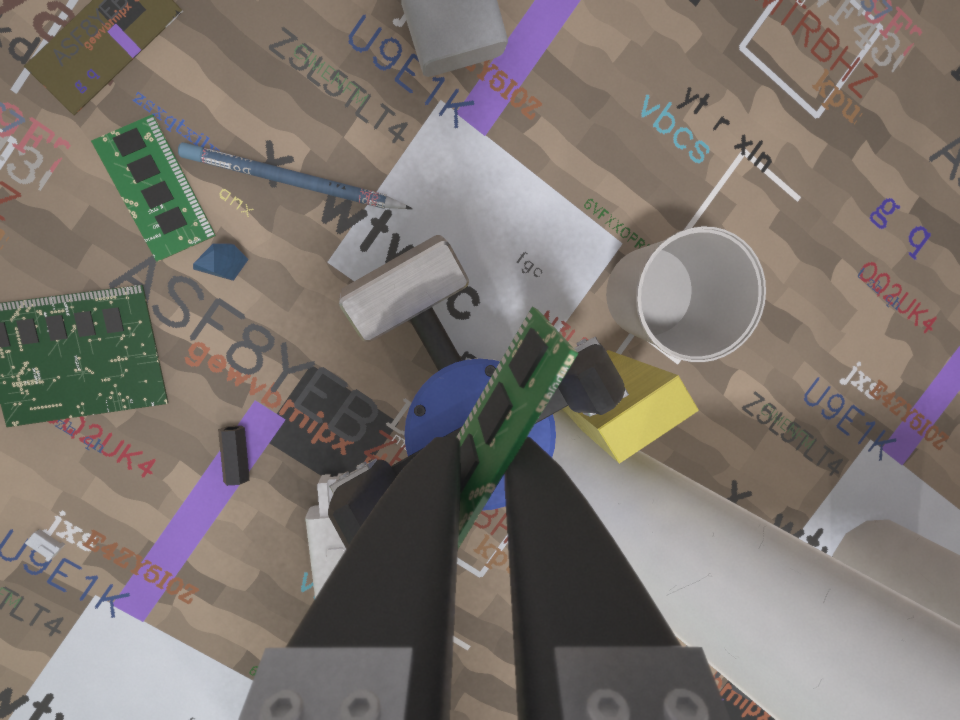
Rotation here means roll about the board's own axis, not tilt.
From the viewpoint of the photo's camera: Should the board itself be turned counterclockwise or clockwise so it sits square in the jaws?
Counterclockwise

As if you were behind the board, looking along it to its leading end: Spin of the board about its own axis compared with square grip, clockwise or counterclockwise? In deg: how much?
Clockwise, 29°

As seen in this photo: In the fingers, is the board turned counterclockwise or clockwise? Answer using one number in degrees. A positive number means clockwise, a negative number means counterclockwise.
29

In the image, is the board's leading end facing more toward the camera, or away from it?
Away
